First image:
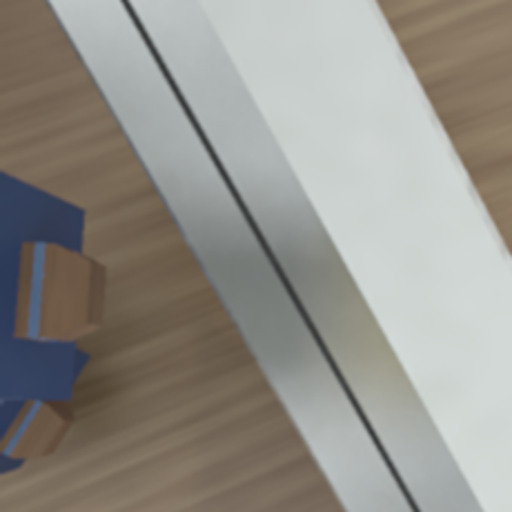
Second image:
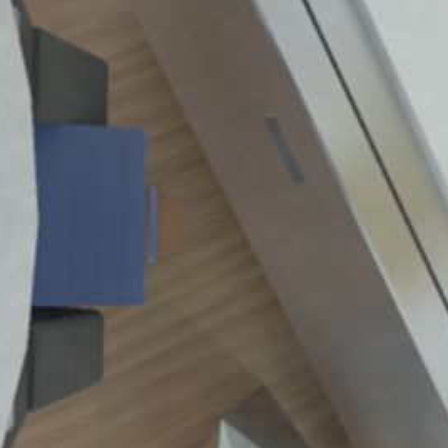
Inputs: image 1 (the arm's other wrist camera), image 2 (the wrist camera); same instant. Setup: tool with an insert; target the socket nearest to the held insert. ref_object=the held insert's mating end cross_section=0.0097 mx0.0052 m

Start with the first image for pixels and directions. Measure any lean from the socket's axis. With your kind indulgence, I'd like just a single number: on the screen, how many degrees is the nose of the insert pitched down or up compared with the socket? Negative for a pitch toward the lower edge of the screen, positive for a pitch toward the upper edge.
-28°
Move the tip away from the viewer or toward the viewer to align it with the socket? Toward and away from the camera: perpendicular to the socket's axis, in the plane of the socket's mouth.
Toward
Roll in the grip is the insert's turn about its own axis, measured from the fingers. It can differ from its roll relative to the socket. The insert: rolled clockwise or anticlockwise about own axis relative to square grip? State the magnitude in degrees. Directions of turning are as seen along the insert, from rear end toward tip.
Anticlockwise, 8°
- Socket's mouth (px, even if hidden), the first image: [209, 192]
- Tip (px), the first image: [96, 294]
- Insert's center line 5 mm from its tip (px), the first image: [41, 293]
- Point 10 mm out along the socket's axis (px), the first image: [111, 236]
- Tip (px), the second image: [181, 226]
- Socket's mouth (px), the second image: [284, 150]
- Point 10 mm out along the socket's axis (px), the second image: [219, 183]
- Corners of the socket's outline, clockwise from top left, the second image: [263, 120], [273, 113], [306, 182], [294, 184]
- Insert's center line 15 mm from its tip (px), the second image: [71, 224]
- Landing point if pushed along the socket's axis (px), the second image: [282, 174]
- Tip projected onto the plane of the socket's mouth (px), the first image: [246, 224]
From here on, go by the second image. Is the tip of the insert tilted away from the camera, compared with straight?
Yes
